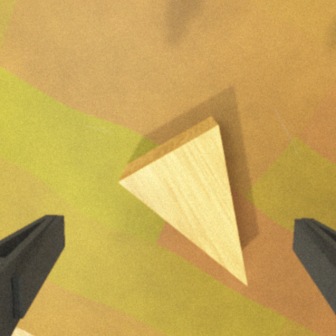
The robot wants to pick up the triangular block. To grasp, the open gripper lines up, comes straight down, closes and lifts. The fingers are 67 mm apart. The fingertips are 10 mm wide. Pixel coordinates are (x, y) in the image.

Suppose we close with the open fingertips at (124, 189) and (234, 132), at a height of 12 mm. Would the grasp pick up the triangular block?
Yes
